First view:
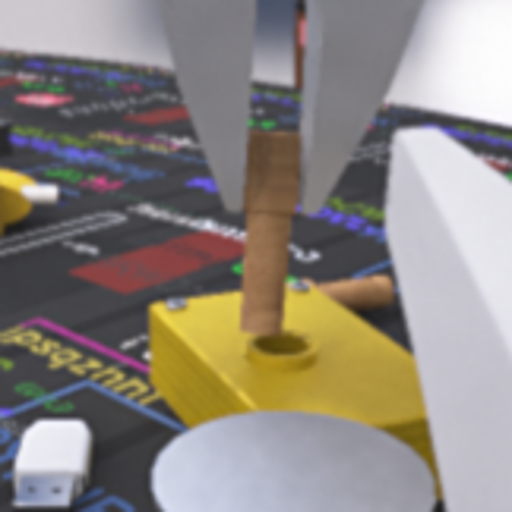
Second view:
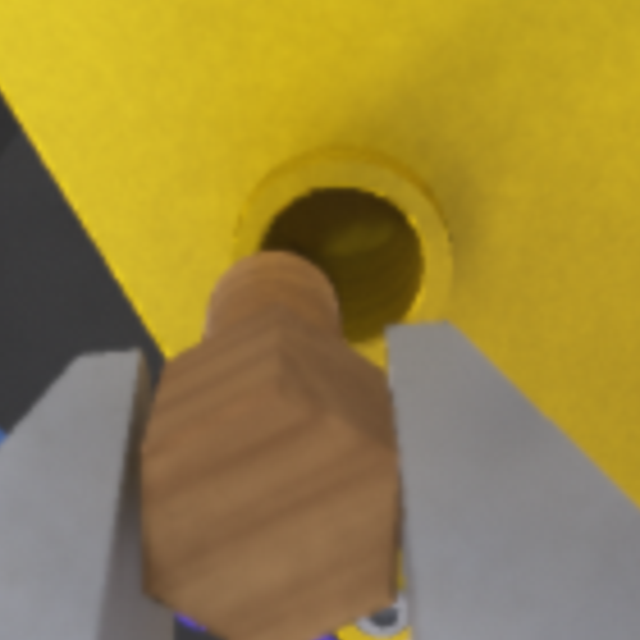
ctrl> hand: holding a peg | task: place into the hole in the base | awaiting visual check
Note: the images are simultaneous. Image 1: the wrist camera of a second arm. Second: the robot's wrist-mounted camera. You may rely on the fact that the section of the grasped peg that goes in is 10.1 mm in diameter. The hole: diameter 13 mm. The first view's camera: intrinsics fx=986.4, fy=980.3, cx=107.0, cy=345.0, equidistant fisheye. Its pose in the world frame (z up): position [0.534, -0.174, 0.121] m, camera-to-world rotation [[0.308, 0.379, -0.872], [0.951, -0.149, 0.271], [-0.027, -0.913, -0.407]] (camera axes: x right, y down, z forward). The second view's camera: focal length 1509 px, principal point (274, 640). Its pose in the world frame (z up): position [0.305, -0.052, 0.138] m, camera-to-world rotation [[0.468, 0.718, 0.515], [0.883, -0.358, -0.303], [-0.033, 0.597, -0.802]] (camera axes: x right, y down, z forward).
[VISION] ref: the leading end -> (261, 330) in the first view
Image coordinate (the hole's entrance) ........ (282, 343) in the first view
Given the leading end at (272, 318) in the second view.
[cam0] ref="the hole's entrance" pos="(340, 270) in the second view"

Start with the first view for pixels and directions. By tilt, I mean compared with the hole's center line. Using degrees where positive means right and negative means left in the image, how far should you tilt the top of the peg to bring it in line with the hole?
-1.9°
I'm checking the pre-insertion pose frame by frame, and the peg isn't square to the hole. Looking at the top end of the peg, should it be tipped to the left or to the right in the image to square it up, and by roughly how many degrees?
To the left, about 1.9°
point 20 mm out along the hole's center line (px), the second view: (341, 390)
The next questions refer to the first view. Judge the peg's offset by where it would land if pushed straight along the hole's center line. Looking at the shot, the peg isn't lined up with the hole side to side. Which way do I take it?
Right
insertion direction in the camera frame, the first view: [0.03, 0.91, 0.41]
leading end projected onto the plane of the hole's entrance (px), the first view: (260, 346)
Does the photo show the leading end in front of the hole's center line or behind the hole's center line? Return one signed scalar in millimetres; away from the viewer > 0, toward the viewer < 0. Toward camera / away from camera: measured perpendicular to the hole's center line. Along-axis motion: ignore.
-2.2
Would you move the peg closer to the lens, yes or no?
No
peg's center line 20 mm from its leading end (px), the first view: (267, 245)
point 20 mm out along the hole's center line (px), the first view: (286, 263)
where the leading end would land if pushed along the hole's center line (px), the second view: (274, 296)
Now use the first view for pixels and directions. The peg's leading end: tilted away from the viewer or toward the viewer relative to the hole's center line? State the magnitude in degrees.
11.9° toward
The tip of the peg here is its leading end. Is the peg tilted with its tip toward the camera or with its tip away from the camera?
It's tilted 11.9° with its tip toward the camera.
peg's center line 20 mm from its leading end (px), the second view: (272, 388)
